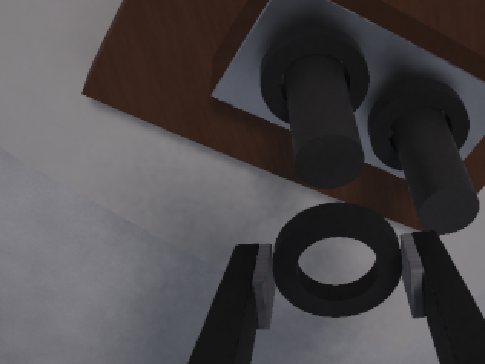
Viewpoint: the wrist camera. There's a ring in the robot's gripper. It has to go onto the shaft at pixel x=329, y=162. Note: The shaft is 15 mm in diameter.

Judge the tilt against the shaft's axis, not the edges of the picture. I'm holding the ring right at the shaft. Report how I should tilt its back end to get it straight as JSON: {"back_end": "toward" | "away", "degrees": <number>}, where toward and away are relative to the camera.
{"back_end": "away", "degrees": 9}
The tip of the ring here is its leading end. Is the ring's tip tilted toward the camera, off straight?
No.
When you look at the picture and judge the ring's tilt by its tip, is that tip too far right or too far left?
The tip is too far right.
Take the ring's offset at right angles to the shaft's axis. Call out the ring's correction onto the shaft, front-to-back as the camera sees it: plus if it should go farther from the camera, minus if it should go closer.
-16.7 mm
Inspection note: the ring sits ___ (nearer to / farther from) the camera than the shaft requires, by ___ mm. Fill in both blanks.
Farther from, 16.7 mm
